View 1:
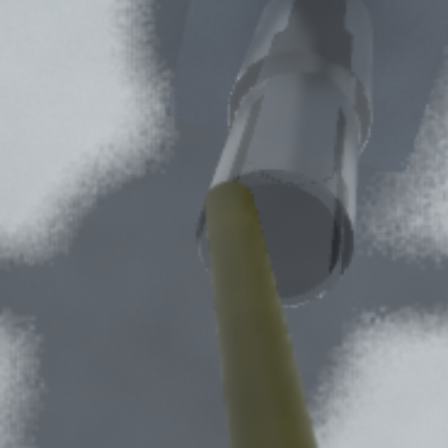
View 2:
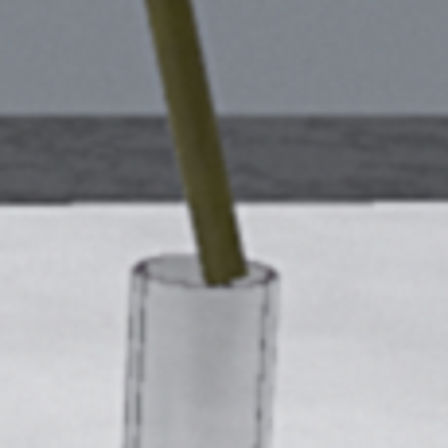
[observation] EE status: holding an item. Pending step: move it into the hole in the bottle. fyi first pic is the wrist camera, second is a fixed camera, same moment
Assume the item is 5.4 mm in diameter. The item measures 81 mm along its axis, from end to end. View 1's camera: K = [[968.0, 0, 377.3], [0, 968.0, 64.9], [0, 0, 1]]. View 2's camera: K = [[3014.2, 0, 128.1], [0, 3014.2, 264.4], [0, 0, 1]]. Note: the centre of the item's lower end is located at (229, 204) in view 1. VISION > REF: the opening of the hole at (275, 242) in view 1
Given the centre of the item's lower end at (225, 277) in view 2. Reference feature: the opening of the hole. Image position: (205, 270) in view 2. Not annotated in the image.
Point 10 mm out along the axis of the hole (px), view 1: (265, 292)
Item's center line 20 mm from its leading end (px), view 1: (242, 277)
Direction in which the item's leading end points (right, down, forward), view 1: [-0.21, -0.19, 0.96]
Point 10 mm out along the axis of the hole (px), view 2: (209, 186)
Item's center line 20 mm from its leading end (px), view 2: (191, 110)
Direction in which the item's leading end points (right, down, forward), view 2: [0.21, 0.94, 0.27]
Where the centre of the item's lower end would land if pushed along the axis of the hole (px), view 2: (225, 284)
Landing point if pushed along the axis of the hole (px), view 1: (230, 200)
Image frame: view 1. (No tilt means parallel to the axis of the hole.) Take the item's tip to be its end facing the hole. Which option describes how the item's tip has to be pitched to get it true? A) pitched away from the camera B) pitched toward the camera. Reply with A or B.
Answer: B
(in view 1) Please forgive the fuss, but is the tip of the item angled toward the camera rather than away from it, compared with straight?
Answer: No
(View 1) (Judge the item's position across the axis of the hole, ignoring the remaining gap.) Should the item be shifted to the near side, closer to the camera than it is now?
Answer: No
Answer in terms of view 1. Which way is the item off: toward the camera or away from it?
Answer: Toward the camera, 3.8 mm.
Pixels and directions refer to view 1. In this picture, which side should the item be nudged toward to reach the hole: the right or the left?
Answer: It should be nudged toward the right.
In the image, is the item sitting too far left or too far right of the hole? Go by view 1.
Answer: Left
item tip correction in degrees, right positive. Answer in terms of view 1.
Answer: 9
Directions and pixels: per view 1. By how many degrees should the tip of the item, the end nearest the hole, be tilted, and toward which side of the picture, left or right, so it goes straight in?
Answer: 9° to the right
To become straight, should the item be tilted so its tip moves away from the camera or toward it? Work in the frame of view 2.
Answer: It should be tilted so its tip moves toward the camera.
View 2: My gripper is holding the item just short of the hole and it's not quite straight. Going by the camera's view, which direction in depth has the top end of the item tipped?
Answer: Toward the camera
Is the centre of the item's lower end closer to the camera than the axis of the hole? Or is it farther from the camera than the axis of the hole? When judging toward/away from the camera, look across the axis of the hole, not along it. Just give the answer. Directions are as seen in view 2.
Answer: Closer
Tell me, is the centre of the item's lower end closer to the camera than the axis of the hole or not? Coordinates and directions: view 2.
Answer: Yes
